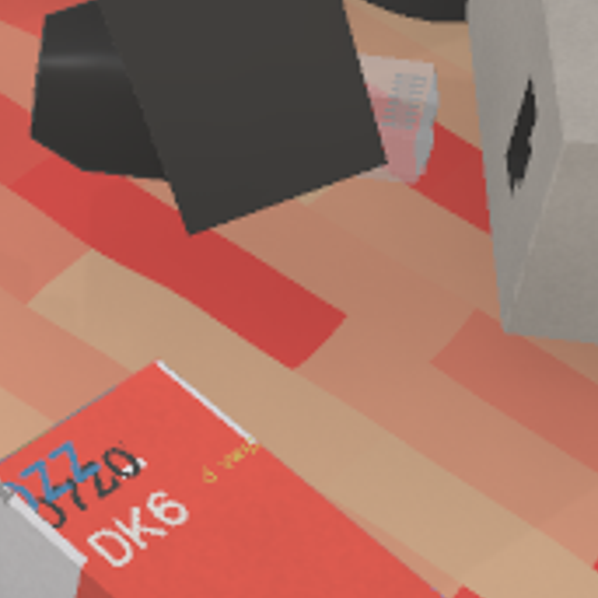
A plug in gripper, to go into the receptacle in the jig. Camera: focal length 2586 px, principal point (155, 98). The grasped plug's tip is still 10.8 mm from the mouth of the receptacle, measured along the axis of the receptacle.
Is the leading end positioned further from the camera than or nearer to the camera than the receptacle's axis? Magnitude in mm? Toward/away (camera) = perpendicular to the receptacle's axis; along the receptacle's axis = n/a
Nearer, 1.8 mm
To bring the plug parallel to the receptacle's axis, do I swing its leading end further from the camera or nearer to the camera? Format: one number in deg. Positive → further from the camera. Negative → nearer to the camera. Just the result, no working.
0
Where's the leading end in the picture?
(426, 124)
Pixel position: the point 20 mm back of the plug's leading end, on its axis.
(242, 101)
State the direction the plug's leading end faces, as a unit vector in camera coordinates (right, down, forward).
[0.99, 0.12, 0.08]
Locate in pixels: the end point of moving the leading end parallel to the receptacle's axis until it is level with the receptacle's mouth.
(524, 136)
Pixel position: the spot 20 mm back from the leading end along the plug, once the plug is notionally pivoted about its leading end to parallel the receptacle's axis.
(242, 101)
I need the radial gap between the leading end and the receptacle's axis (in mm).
1.8 mm
